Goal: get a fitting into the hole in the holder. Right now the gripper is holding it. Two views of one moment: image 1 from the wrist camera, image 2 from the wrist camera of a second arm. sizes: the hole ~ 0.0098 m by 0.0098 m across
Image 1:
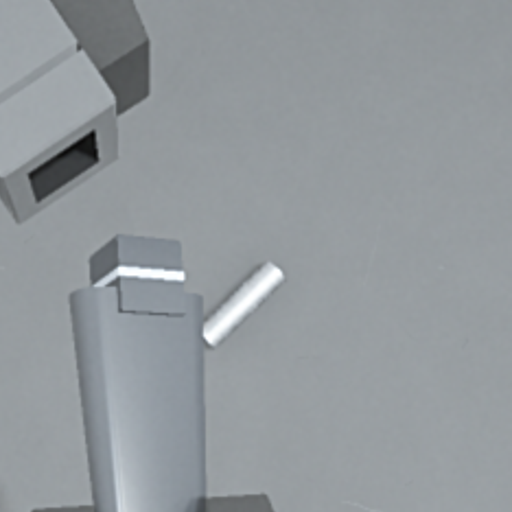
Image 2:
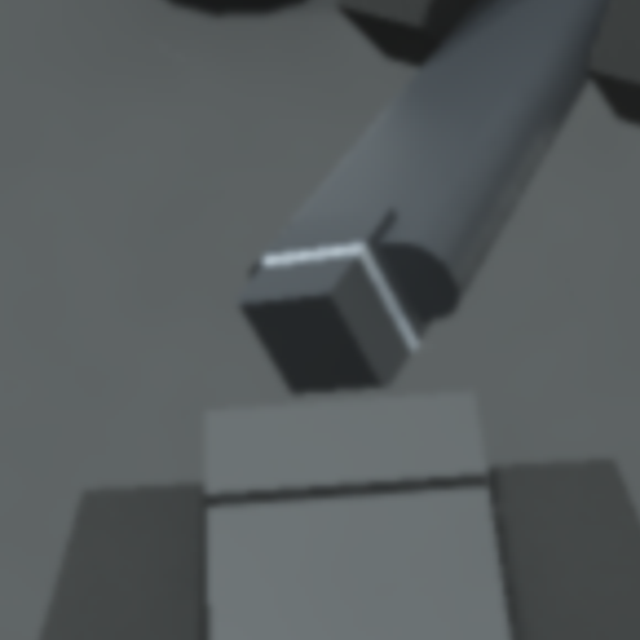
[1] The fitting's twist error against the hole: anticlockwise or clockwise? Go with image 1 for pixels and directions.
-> The twist error is clockwise.
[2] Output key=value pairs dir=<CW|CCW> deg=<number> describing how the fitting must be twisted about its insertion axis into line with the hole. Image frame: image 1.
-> dir=CCW deg=27
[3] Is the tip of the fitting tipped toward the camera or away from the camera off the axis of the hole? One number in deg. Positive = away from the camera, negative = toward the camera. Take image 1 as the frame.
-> +6
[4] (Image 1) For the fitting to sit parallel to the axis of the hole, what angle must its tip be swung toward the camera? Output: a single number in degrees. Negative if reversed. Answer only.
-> +6
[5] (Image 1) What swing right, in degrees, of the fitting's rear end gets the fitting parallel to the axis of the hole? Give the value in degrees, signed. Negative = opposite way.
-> +30
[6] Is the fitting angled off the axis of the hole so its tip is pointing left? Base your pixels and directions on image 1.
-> no
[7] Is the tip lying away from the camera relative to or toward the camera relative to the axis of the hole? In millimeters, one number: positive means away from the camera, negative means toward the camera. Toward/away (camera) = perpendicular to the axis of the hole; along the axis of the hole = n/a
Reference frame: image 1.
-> +0.3
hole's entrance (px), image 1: [64, 167]
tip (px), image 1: [134, 248]
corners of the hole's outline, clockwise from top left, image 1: [27, 173], [95, 128], [99, 161], [36, 203]
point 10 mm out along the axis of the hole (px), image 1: [109, 234]
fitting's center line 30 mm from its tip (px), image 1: [149, 489]
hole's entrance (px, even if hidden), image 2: [344, 487]
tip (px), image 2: [310, 346]
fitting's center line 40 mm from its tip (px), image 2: [542, 21]
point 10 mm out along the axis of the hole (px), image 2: [335, 376]
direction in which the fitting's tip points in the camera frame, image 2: [-0.46, 0.70, -0.55]
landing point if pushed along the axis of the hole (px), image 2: [320, 489]
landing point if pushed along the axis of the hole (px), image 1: [74, 160]
